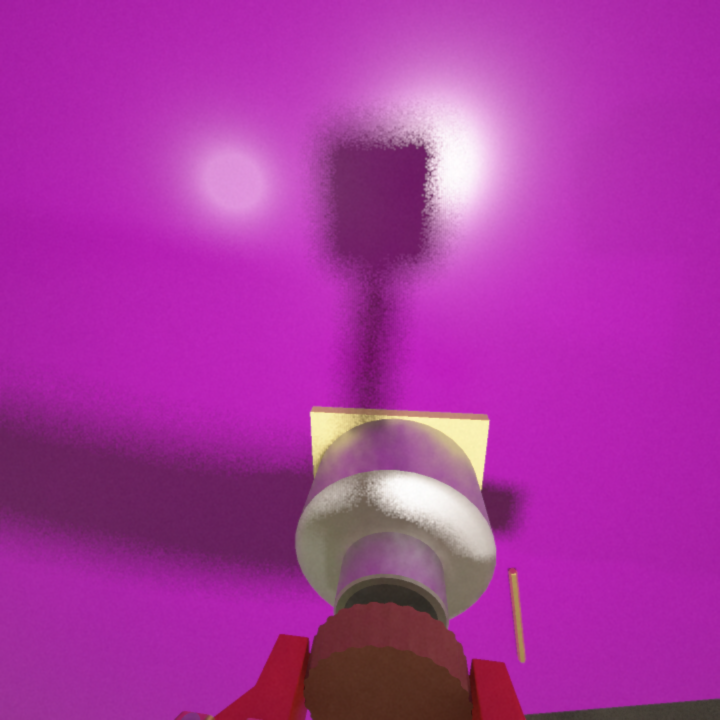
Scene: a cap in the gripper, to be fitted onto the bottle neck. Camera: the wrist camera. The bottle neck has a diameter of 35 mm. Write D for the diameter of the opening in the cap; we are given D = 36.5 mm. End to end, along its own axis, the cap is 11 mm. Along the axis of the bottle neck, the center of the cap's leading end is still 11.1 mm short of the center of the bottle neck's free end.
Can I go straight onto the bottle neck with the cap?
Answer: Yes. It's lined up and straight, so slide it straight on.

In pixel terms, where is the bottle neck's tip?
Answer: (390, 620)

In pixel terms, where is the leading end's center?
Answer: (387, 659)

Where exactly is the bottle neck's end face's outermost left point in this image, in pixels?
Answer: (335, 614)

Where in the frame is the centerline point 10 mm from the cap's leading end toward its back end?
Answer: (385, 701)

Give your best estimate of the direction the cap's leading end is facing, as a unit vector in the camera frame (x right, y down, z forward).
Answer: [0.12, -0.33, 0.94]

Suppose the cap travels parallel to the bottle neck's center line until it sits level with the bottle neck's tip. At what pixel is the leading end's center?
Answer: (389, 620)
